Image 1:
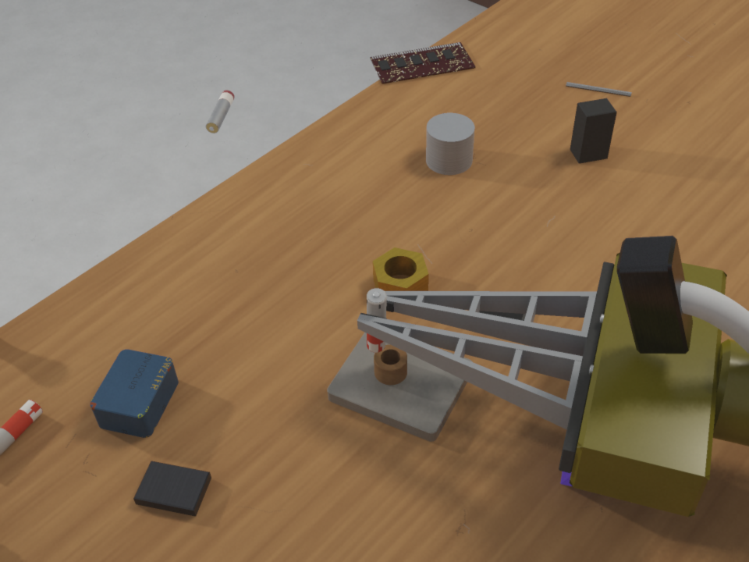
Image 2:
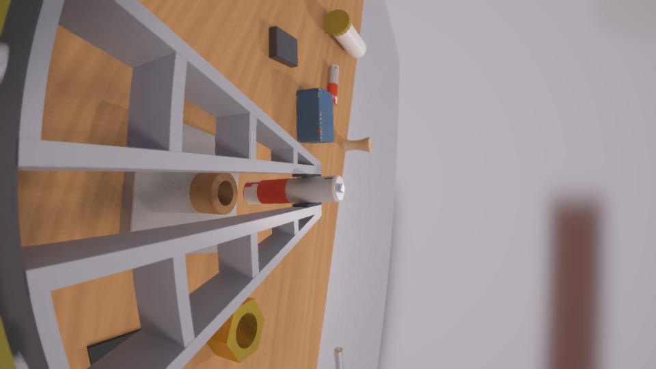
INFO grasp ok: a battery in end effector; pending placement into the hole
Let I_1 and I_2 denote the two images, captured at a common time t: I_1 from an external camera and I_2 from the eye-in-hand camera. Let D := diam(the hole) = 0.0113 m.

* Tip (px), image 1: [376, 345]
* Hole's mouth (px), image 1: [390, 357]
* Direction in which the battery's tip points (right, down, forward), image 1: [-0.01, 0.65, 0.76]
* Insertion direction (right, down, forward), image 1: [0.03, 0.69, 0.72]
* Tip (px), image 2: [249, 192]
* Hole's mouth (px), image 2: [225, 193]
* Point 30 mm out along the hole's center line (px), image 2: [284, 194]
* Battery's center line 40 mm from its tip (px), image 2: [330, 188]
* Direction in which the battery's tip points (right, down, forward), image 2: [-0.92, 0.05, 0.39]
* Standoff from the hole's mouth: 7 mm
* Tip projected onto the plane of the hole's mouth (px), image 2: [236, 192]
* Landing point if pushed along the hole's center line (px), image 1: [376, 353]
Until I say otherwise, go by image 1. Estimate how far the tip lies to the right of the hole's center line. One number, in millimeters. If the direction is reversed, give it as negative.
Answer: -8
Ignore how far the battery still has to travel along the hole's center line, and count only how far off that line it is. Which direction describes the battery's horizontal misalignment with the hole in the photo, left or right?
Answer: Left
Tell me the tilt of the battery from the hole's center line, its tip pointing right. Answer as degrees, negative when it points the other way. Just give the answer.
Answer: -2
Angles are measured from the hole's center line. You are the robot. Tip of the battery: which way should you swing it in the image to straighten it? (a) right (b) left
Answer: a
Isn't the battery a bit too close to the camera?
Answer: No
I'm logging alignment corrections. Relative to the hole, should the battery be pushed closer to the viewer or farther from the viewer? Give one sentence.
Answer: It should be pushed closer to the viewer.
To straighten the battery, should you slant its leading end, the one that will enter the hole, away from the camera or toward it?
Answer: toward
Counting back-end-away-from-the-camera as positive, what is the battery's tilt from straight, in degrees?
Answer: -4 degrees
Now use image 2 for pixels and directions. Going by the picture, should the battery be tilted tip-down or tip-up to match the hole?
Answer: tip-up
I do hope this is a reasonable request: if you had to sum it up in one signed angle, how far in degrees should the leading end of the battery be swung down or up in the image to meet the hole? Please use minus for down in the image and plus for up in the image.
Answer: +3°
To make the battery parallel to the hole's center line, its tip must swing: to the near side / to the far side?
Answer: Near side
